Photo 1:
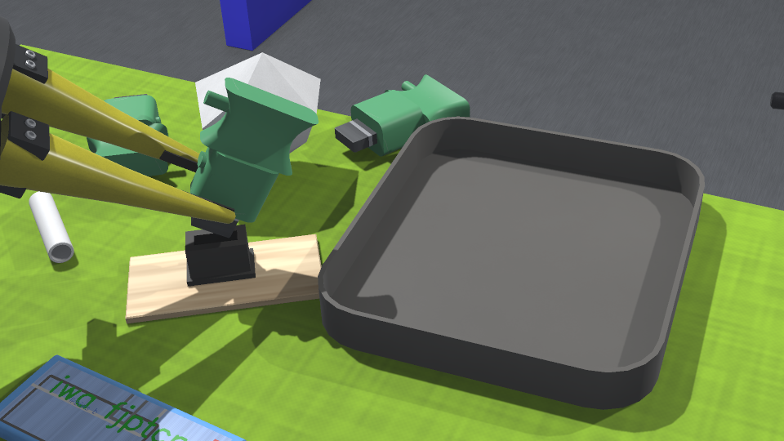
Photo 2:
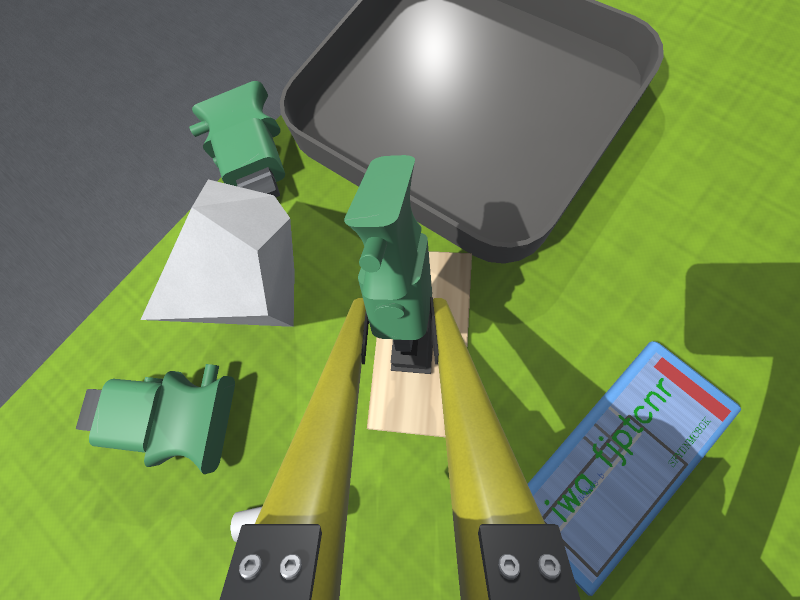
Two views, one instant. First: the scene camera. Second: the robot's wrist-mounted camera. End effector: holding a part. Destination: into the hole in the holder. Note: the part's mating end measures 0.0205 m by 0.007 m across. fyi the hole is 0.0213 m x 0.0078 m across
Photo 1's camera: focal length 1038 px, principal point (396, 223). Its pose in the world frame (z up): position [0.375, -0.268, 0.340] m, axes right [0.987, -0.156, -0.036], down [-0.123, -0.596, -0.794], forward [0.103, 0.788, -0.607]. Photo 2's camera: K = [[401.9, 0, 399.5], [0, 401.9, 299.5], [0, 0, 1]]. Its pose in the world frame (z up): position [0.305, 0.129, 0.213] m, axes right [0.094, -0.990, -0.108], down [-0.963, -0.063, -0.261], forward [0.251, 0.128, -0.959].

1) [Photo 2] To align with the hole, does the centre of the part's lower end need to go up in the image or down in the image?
Up
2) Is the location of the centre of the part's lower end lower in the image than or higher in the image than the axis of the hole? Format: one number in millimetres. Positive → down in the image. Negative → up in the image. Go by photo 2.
1.9
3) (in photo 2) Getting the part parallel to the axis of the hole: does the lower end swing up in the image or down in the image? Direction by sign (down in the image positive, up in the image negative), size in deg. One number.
-30.8
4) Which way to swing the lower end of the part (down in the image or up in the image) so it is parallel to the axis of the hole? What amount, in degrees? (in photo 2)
30.8° up
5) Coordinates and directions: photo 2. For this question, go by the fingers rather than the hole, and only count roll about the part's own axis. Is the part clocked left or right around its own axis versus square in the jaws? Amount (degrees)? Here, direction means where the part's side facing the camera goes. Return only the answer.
9.3° left
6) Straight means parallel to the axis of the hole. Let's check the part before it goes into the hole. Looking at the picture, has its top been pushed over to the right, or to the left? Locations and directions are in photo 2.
Left
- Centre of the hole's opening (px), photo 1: (215, 237)
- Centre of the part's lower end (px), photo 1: (209, 228)
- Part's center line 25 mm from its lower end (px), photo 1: (229, 187)
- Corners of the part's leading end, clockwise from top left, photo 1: (191, 218), (228, 230), (228, 238), (191, 225)
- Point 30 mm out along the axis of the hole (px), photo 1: (206, 188)
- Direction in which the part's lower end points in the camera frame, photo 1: [-0.46, 0.79, 0.41]
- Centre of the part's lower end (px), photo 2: (406, 334)
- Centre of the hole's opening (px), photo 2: (410, 332)
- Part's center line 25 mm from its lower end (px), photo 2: (400, 295)
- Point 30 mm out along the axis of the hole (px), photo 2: (404, 319)
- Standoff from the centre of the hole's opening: 5.4 mm
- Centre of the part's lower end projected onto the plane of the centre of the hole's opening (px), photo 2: (407, 336)
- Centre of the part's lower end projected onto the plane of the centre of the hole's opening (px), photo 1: (211, 236)
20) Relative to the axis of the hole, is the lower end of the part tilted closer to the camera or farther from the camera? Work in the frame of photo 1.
Closer
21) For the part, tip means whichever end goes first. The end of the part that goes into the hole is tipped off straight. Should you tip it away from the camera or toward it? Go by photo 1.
away
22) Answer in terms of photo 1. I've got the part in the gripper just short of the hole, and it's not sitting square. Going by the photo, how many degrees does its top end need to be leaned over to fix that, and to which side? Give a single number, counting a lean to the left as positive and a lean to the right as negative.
30.8°
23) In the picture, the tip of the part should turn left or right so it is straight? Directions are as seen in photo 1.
right
